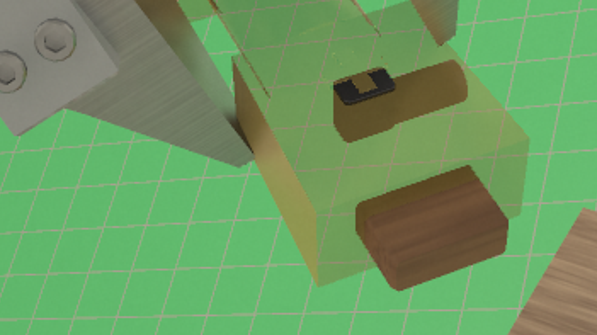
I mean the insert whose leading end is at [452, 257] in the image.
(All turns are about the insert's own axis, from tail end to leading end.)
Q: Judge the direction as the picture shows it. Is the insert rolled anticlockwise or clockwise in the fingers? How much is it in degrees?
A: Clockwise, 25°
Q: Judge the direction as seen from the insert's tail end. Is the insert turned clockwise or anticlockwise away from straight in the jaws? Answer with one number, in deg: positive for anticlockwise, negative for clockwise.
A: 25
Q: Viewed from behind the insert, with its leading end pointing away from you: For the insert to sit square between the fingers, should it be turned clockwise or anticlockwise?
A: Clockwise
